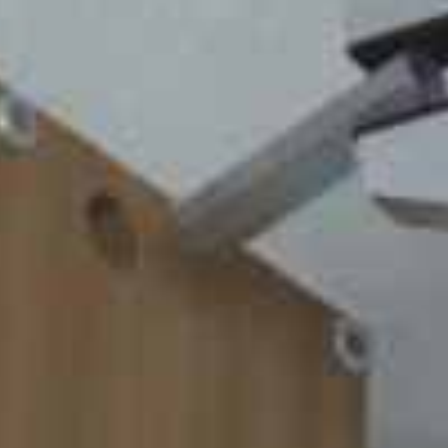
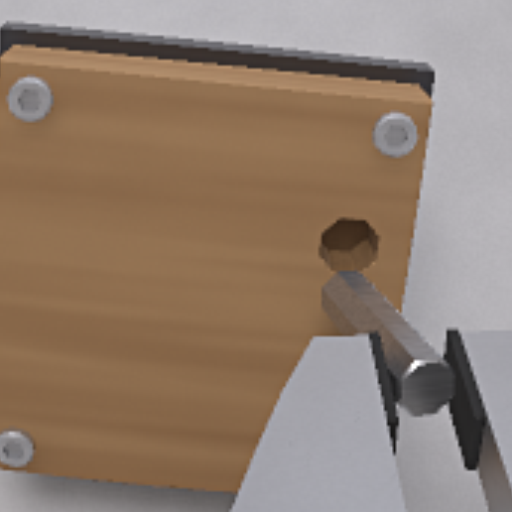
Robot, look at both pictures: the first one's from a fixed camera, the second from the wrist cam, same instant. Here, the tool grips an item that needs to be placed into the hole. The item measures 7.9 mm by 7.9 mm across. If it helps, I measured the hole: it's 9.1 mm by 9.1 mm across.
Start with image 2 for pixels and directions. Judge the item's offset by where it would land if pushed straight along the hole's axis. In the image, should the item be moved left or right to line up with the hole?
Right
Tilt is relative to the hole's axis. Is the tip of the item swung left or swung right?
It's swung left.
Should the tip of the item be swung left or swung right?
It should be swung right.
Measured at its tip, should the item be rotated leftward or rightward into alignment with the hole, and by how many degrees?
Rightward, 11°
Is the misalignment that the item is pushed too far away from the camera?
Yes
